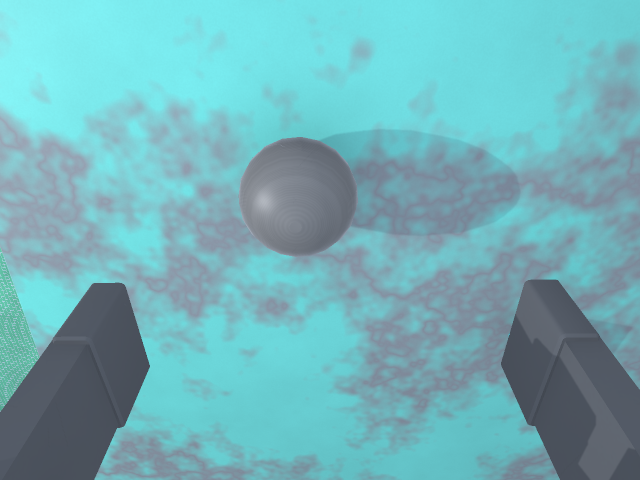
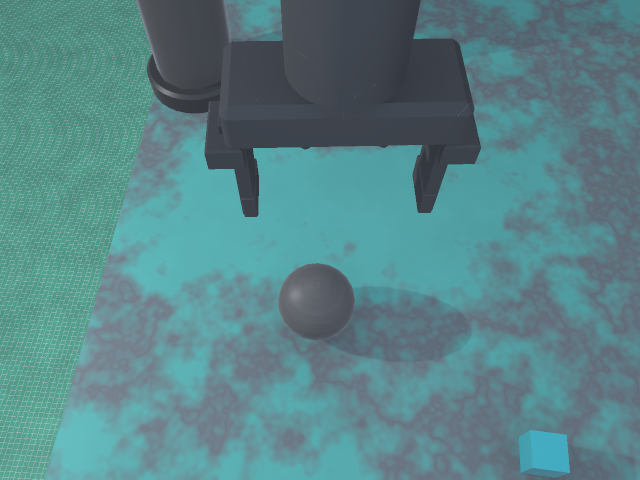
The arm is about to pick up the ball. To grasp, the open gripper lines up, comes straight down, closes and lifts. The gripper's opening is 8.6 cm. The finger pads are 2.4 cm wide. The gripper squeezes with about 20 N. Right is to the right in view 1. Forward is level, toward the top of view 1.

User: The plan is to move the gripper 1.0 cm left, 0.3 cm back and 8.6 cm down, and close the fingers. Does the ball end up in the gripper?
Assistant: No

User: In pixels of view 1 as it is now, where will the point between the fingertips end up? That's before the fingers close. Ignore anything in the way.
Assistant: (297, 184)

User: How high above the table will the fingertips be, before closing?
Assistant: 4.4 cm
